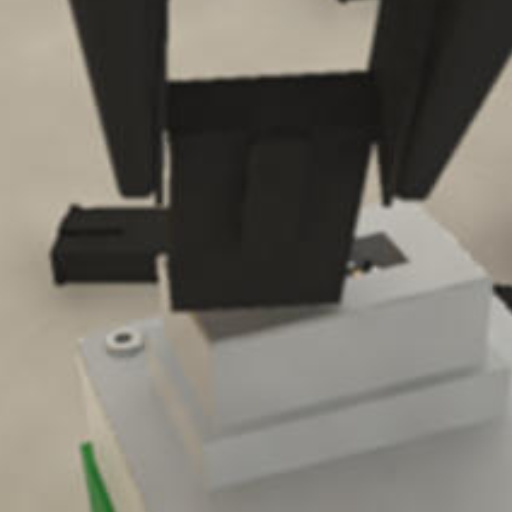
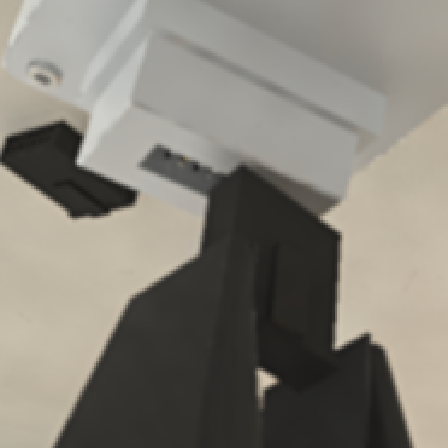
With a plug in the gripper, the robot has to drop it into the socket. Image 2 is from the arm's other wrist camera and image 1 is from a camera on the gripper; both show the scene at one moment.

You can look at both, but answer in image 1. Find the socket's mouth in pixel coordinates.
x=317, y=265

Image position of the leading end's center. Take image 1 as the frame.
x=251, y=285

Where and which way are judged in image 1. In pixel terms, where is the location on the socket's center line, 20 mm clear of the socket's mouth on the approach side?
x=316, y=78

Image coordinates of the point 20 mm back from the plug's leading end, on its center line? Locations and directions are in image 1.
x=270, y=129

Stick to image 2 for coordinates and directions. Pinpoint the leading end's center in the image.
x=276, y=210

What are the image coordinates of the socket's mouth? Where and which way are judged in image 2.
x=209, y=183

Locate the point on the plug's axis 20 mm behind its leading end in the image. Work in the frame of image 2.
x=264, y=327

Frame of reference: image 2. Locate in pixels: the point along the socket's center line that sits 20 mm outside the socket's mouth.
x=172, y=321

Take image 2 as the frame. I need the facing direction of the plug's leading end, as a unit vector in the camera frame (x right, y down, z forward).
[0.00, -0.75, 0.66]

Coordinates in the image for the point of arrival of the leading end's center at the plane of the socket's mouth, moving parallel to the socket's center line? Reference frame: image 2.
x=279, y=199

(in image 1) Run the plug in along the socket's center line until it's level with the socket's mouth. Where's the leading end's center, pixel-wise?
x=252, y=300

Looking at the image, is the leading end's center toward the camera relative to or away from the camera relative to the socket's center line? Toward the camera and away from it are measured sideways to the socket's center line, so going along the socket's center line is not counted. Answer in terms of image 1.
Toward

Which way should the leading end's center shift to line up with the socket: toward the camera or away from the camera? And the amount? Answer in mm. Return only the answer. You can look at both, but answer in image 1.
Away, 6 mm

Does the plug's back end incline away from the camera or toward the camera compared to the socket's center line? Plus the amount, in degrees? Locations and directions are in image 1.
Toward, 17°

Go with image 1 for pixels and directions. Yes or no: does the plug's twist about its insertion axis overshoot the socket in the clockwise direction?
Yes

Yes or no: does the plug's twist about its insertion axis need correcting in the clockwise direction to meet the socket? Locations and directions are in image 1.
No

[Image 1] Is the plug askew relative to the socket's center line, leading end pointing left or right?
Left

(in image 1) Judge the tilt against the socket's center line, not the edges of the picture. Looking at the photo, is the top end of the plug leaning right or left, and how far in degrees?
Right, 7°

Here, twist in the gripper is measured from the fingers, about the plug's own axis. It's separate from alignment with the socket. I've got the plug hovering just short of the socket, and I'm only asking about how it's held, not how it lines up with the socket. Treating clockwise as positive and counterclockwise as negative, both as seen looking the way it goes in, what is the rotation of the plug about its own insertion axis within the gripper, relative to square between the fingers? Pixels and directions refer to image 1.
-5°

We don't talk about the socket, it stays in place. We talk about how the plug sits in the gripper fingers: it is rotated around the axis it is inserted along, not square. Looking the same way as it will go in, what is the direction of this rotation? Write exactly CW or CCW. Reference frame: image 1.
CCW

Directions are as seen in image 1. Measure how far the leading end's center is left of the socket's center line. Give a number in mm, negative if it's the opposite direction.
+7

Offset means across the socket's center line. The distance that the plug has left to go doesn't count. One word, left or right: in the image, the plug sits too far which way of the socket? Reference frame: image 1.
left
